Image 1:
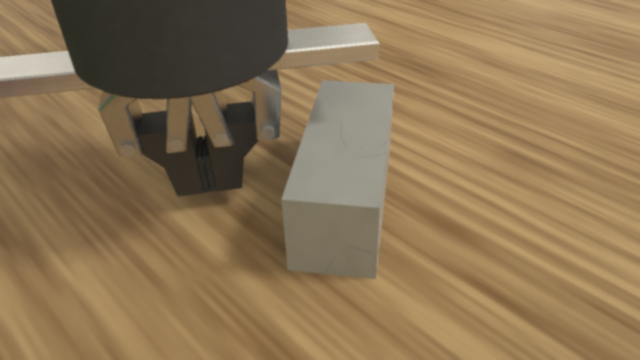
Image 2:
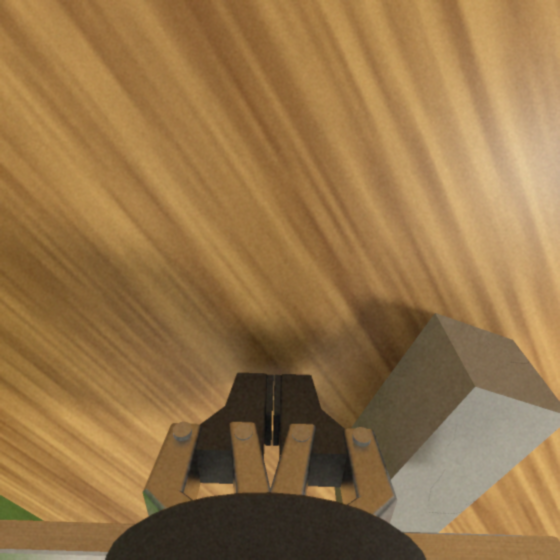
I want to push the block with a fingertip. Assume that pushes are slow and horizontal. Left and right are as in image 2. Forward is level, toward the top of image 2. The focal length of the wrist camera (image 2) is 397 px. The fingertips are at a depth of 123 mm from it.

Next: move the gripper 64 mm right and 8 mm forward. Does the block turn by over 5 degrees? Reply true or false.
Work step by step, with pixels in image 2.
The push goes from (273, 390) to (488, 371).
In image 2, it goes mostly right.
The center of mass is at (424, 440). Projected to the push's height, it's at (418, 421).
The push's line passes above the center of mass.
Pushing right, above the center of mass, turns it clockwise.
Answer: true
